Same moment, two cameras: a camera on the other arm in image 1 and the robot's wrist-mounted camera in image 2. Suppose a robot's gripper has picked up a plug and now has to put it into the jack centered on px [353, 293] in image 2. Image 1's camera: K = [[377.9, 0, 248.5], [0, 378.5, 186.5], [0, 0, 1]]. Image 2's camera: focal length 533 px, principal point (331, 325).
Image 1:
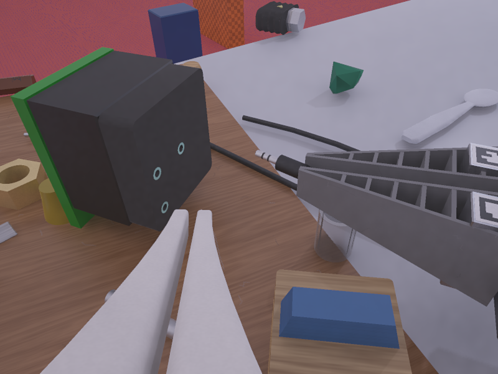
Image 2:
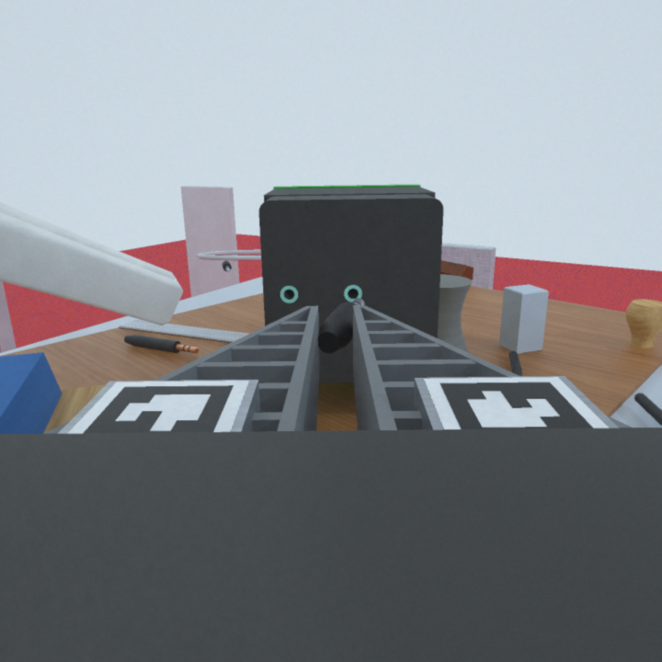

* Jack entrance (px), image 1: (181, 148)
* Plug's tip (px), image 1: (256, 152)
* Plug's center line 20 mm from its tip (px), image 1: (289, 166)
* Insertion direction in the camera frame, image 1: [-0.92, -0.24, 0.30]
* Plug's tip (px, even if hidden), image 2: (358, 303)
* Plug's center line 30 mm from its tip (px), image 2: (333, 335)
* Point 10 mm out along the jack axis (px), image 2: (354, 300)
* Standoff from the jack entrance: 45.4 mm
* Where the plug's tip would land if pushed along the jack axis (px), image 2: (353, 271)
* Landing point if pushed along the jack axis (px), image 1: (179, 135)
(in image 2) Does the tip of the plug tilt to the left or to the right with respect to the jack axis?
Right
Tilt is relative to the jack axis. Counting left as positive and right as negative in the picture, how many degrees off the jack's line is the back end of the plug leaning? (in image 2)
14°
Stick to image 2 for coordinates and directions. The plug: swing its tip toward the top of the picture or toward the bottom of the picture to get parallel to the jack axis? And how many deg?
0 deg
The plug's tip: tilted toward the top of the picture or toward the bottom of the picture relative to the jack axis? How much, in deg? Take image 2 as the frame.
0 deg
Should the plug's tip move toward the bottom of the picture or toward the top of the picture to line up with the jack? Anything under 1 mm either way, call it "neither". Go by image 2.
Down
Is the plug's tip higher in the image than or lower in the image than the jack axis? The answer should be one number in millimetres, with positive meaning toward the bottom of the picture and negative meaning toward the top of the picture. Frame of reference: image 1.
-6.8
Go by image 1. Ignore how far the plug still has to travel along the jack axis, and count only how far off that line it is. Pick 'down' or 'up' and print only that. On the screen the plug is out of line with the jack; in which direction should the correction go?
down
